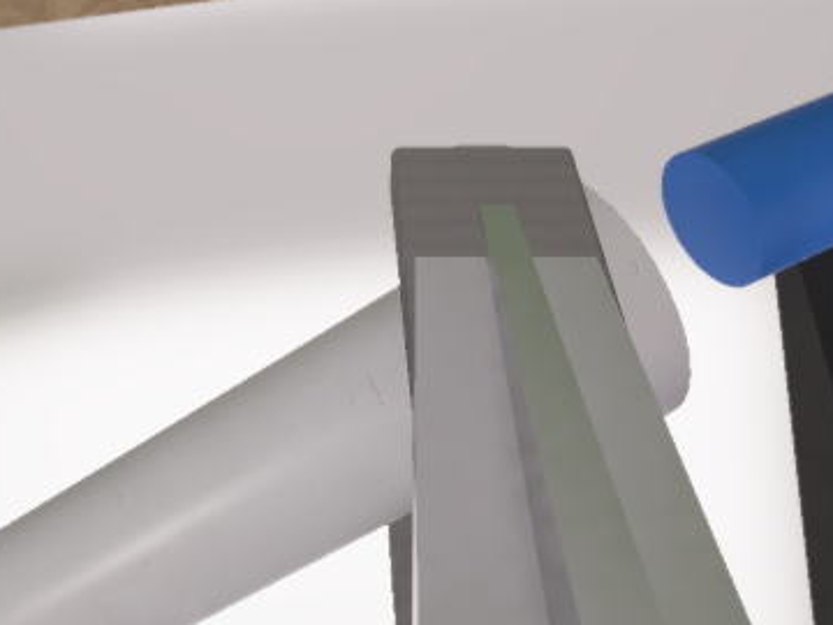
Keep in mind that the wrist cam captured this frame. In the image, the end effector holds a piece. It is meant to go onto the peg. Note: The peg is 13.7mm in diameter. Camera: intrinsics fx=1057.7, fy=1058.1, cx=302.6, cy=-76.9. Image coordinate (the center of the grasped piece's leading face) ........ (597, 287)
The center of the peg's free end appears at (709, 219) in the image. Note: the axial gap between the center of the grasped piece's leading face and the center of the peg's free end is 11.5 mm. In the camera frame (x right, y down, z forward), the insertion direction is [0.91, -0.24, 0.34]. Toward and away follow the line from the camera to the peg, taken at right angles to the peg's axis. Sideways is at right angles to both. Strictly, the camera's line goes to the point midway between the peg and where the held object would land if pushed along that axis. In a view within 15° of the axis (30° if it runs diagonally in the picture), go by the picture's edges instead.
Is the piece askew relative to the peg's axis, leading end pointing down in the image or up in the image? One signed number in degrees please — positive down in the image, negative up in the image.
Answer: -5.0
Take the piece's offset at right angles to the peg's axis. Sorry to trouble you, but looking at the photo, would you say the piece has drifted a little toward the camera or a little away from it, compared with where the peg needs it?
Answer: away
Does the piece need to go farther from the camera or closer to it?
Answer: Closer to the camera, by 5.8 mm.
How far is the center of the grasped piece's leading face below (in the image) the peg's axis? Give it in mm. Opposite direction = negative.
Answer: 1.7
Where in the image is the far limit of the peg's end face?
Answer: (674, 234)
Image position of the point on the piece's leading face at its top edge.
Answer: (531, 172)
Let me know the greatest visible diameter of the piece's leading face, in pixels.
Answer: 277 px
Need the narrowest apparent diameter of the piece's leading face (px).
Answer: 115 px
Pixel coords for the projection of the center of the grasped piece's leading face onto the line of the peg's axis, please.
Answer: (616, 259)
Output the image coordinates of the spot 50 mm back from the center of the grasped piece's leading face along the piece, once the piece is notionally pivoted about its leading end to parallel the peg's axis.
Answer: (108, 500)
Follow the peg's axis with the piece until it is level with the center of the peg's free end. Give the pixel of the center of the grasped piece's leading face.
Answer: (688, 247)
